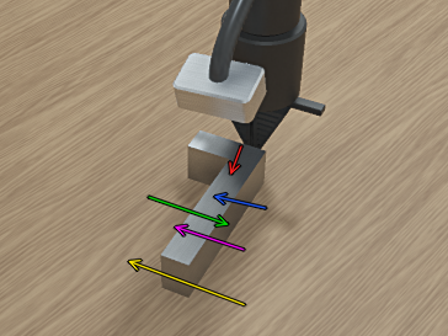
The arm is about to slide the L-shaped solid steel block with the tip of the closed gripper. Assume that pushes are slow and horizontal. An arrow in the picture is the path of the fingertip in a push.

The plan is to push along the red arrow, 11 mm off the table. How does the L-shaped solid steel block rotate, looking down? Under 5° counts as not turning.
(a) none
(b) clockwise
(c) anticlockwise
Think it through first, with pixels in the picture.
The push goes from (241, 146) to (231, 173).
In the picture, it goes mostly down.
The center of mass is at (215, 204). Projected to the push's height, it's at (215, 209).
The push's line passes through the center of mass.
Pushing down, through the center of mass, slides it with almost no turn.
Answer: a
